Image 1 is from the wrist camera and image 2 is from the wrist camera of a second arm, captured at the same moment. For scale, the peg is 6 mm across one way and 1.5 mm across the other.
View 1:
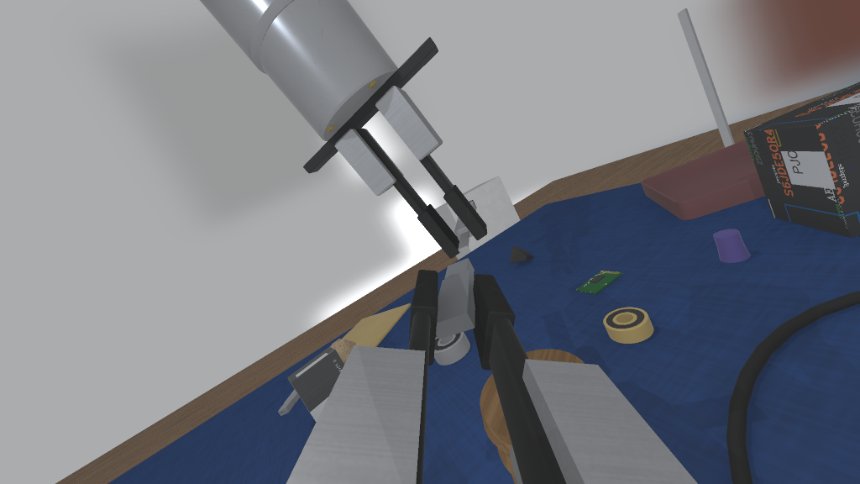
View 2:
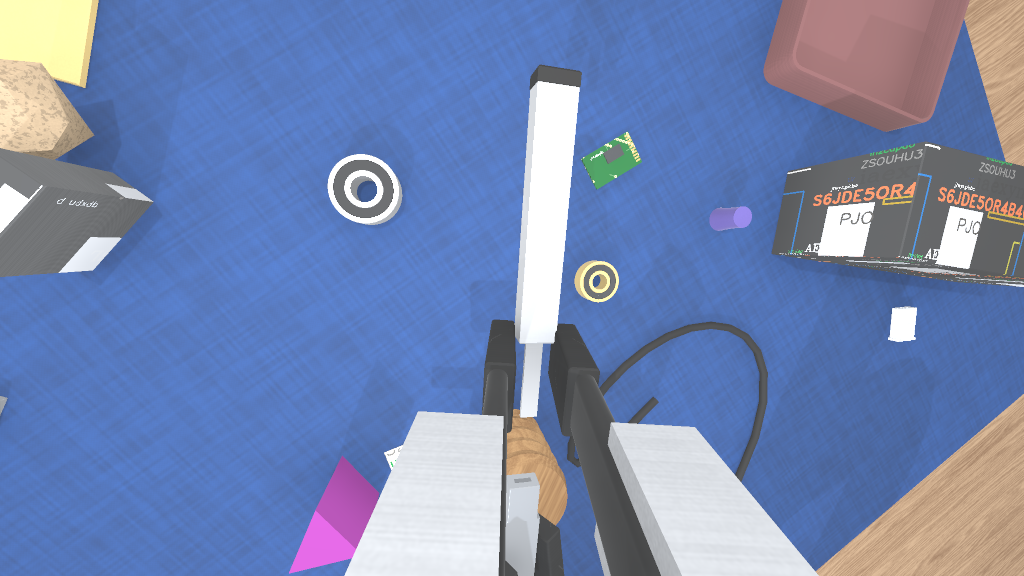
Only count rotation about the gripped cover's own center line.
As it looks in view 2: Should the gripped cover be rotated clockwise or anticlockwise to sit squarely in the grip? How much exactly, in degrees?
31.0° anticlockwise
